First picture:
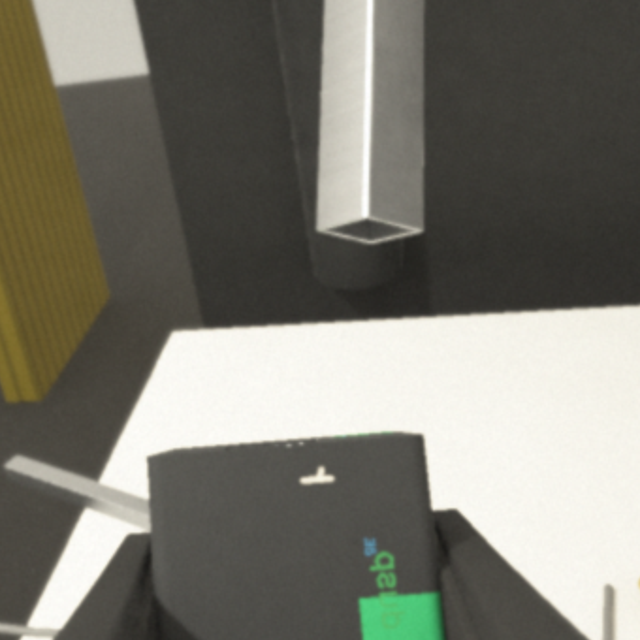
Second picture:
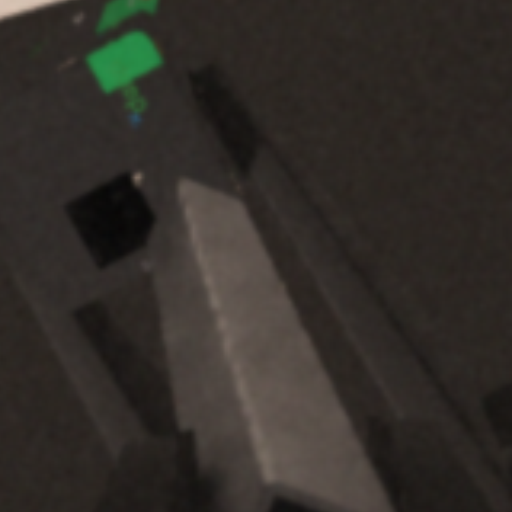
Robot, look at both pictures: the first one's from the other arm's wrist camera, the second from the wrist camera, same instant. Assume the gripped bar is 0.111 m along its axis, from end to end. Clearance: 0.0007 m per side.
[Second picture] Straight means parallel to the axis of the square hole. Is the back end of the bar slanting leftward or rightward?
It slants rightward.

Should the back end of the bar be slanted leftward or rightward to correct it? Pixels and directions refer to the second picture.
It should be slanted leftward.

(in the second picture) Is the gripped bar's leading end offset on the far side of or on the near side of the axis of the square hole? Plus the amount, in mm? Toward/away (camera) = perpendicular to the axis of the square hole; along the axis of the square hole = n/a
9.7 mm to the near side

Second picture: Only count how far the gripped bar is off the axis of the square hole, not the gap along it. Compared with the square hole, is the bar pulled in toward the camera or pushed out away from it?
Pulled in

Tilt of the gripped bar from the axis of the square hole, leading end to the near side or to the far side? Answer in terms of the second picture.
far side
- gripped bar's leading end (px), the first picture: (369, 230)
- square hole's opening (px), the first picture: (271, 444)
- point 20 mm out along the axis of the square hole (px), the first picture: (257, 284)
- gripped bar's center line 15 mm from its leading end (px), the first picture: (371, 120)
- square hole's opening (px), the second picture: (114, 220)
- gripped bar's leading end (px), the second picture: (195, 223)
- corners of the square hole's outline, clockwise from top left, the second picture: (61, 205), (128, 169), (166, 235), (99, 270)
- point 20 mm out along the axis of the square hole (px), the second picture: (104, 266)
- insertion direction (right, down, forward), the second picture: [0.00, -0.15, 0.99]
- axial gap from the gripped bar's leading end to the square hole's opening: 26.0 mm
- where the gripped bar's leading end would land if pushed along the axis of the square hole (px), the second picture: (199, 168)
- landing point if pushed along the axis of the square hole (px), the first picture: (390, 434)

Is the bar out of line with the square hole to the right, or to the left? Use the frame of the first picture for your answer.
right

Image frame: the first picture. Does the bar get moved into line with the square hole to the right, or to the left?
left

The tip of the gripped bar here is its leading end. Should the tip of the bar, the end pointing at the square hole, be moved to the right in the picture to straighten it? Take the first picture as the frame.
Yes

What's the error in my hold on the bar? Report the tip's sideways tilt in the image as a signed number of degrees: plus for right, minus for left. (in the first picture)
-7°

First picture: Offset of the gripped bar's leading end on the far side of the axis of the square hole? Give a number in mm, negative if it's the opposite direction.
+1.6

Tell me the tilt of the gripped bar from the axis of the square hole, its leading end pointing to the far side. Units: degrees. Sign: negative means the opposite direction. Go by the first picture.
-4

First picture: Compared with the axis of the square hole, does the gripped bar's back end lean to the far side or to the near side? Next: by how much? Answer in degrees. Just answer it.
4 degrees to the far side
